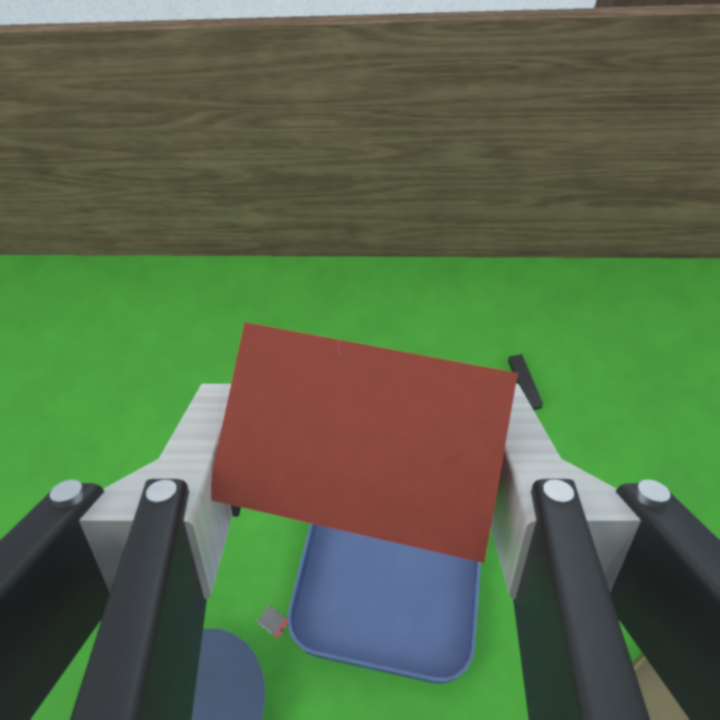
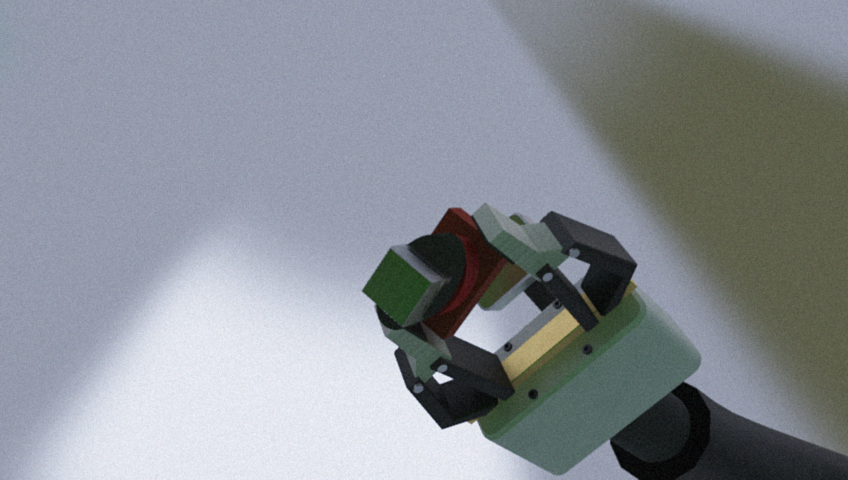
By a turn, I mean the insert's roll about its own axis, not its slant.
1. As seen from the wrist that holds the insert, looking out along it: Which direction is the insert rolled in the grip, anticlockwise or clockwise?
Clockwise
